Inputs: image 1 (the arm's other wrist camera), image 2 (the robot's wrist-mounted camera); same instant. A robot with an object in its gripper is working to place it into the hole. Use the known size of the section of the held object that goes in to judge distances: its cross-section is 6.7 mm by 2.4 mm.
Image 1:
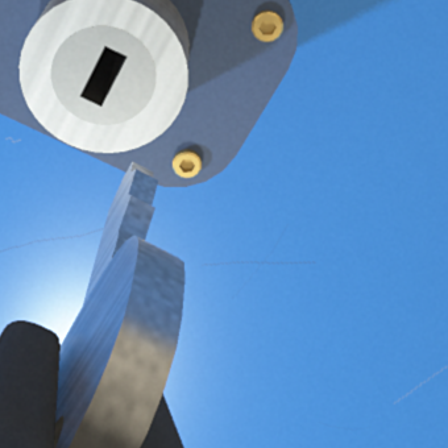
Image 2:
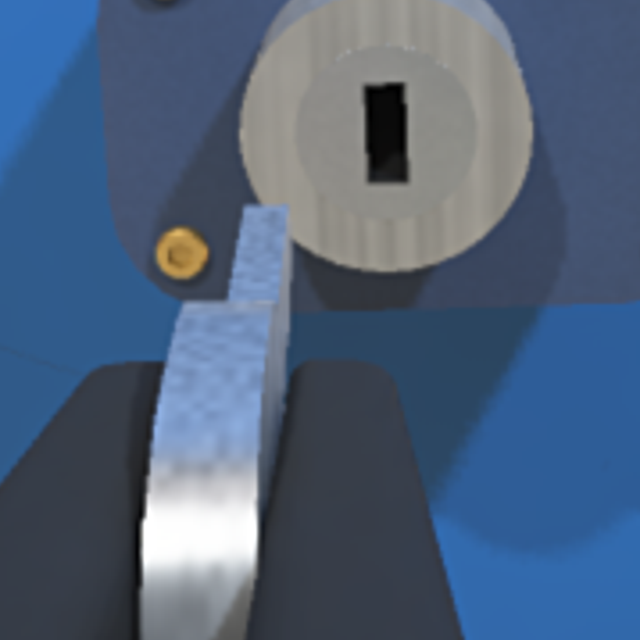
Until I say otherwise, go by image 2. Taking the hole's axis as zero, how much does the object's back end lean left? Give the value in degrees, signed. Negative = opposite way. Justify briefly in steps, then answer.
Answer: Tip at [270, 240]
30 mm back along its center line: [229, 570]
If it were straight, that would be at [202, 565]
The difference has a component of 27.4 px right
At about 27.08 px/mm, that's 27.4 / 27.08 = 1.0 mm
Its back end leans asin(1.0 / 30) = 2° that way, so its tip points left
So: -2

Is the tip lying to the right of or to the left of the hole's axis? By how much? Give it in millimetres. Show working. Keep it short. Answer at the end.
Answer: Tip at [270, 240], hole at [386, 133]
Gap along the axis ≈ 19.0 mm
Pushed straight in, it lands at [293, 132]
Its miss has a component of 92.0 px left
Scale that way ≈ 14.36 px/mm
Offset = 92.0 / 14.36 = 6.4 mm
So: 6.4 mm left

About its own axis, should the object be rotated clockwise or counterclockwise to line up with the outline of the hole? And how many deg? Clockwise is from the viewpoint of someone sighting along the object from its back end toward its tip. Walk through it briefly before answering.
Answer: Across its tip, its midline runs from [249, 241] to [291, 240]
Matched to the hole, that would run from [250, 241] to [291, 240]
So it's rolled about 1° clockwise
So: 1° counterclockwise

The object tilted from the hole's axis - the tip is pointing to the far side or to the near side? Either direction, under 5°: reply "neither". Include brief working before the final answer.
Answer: If it were straight, the object would be seen about 23° from end-on
It's seen about 23° from end-on
Its back end leans 23 - 23 = 0°
So: neither
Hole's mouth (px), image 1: [103, 76]
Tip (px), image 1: [138, 174]
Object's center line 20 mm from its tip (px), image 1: [112, 291]
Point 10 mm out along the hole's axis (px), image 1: [92, 109]
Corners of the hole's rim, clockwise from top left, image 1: [105, 45], [127, 56], [101, 106], [79, 96]
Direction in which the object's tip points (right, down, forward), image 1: [0.08, -0.35, 0.93]
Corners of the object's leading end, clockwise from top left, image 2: [249, 224], [291, 223], [292, 257], [250, 258]
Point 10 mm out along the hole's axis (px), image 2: [385, 185]
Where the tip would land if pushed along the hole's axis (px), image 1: [149, 101]
